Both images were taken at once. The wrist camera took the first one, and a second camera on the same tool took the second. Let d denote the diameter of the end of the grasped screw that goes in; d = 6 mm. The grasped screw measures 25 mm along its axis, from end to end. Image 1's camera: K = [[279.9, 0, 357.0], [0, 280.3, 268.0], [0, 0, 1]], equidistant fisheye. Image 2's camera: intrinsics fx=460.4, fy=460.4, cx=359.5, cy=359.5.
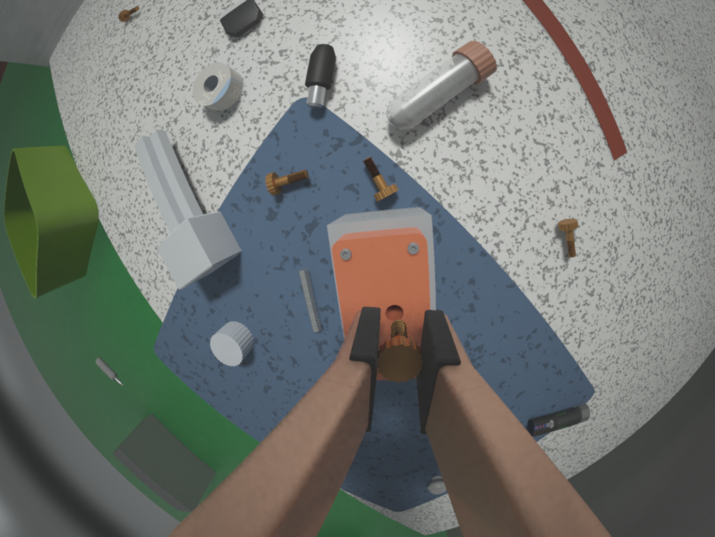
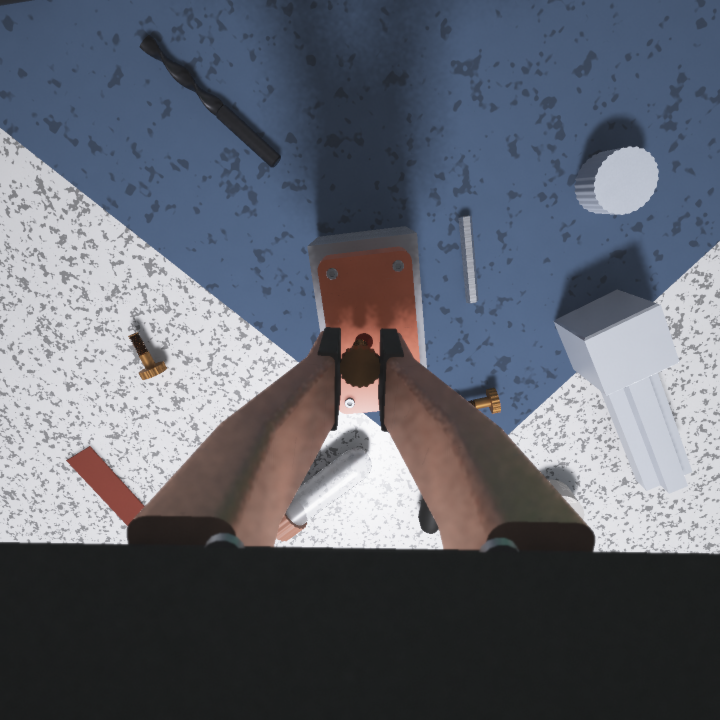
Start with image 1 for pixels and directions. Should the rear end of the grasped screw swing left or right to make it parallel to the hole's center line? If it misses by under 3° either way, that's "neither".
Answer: neither
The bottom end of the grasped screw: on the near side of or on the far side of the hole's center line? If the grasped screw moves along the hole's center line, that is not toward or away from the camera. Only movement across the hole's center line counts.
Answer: Far side
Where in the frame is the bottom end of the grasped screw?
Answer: (398, 326)
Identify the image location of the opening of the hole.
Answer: (394, 313)
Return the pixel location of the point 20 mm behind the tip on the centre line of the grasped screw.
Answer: (399, 356)
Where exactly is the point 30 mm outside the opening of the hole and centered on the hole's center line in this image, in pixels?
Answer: (394, 354)
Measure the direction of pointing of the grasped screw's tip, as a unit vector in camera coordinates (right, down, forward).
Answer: [0.12, -0.28, 0.95]
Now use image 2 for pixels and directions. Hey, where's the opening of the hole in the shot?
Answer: (364, 341)
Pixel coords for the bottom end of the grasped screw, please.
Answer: (360, 346)
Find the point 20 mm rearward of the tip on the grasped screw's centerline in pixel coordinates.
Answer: (360, 363)
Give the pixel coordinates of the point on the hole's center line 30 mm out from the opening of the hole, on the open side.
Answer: (364, 367)
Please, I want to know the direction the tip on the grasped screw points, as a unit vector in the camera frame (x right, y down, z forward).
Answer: [0.00, -0.33, 0.94]
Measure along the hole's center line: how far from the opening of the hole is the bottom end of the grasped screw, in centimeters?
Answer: 0.9 cm
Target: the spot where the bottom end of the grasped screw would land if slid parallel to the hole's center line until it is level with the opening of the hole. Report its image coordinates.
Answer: (360, 339)
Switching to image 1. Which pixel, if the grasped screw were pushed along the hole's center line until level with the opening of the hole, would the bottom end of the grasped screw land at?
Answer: (398, 315)
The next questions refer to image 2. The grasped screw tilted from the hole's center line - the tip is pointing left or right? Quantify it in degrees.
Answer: 0°
